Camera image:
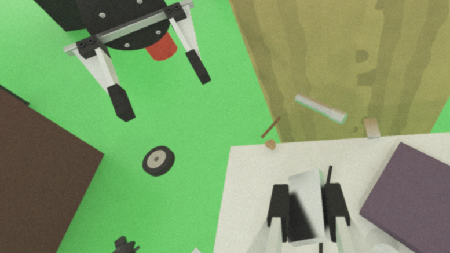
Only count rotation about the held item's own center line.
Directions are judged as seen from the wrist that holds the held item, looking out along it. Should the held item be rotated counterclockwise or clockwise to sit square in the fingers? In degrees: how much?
26 degrees clockwise
